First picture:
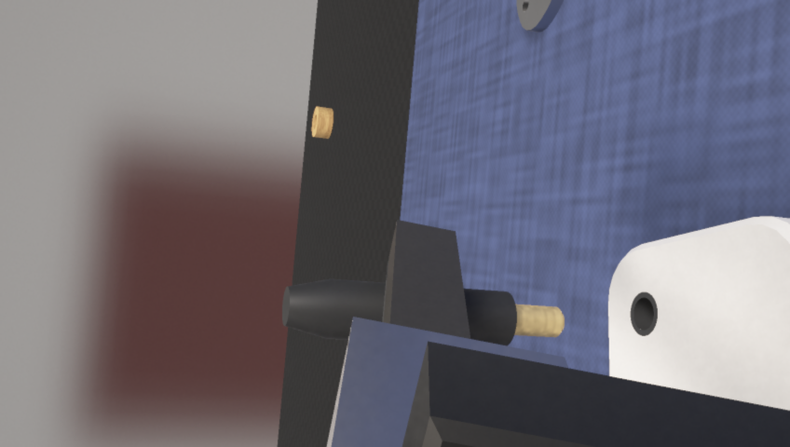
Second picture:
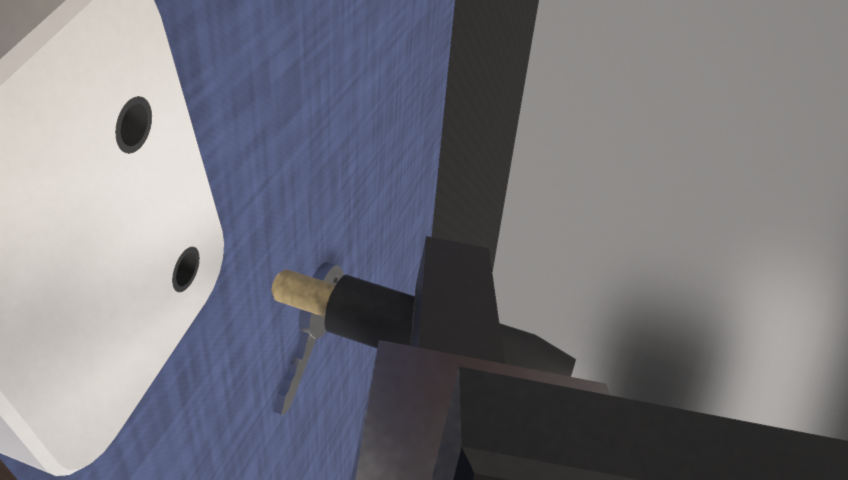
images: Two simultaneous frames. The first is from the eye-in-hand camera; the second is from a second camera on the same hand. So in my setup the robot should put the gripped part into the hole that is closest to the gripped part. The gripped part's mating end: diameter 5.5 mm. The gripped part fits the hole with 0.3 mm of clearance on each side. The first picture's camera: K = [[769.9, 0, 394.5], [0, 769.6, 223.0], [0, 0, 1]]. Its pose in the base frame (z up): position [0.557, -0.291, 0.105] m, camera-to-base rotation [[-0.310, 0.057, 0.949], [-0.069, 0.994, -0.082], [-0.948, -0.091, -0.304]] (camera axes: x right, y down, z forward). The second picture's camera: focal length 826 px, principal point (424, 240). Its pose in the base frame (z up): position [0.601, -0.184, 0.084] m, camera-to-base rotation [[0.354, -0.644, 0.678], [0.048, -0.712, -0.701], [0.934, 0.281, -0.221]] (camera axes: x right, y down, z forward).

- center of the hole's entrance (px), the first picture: (643, 313)
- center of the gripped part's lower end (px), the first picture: (559, 322)
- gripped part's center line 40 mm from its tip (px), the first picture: (345, 309)
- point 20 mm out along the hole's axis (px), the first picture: (548, 307)
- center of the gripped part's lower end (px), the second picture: (277, 283)
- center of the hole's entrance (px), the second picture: (186, 269)
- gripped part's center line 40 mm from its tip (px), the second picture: (507, 358)
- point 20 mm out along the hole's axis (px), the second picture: (290, 304)
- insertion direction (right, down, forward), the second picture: [-0.93, -0.28, 0.22]
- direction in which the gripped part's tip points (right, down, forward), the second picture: [-0.93, -0.28, 0.22]
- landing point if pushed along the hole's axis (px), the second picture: (187, 254)
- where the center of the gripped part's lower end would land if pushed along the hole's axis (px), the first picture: (639, 327)

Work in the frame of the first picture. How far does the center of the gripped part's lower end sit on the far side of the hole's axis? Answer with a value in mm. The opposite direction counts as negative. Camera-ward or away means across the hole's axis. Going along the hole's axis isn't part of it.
+1.3

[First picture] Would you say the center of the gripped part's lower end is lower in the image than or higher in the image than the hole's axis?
lower
